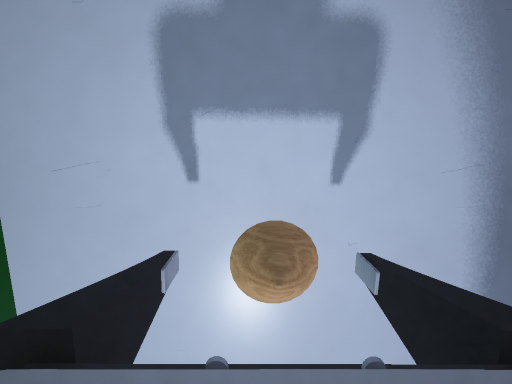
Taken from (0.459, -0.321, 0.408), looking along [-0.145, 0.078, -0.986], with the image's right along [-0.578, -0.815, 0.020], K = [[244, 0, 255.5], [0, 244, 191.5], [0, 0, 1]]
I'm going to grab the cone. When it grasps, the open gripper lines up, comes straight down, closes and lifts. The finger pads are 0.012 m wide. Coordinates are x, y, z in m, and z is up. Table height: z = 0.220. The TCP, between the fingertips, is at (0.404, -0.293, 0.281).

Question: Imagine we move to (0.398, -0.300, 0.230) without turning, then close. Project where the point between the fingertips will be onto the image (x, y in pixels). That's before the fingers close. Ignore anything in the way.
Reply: (275, 232)

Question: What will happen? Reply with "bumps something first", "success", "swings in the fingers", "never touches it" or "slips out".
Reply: slips out

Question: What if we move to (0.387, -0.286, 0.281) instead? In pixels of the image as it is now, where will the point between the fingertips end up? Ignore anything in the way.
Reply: (275, 291)
